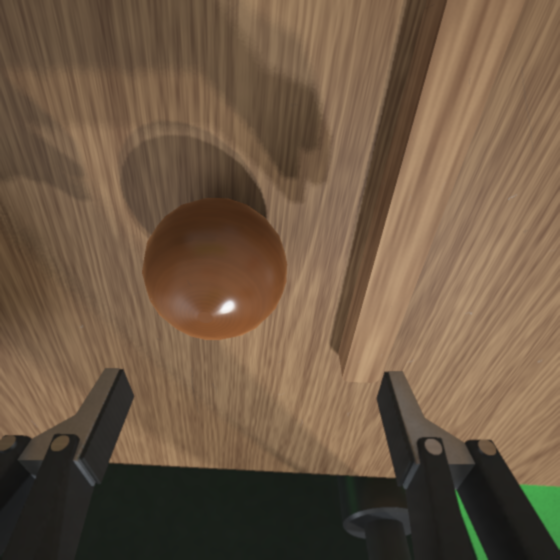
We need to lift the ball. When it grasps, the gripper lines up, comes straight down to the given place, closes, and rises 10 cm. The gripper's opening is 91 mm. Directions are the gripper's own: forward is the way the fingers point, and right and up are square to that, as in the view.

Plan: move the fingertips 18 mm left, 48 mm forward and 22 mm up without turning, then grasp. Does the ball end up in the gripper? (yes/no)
yes

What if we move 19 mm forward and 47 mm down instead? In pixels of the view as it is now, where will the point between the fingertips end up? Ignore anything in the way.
(260, 410)

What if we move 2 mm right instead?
(261, 383)
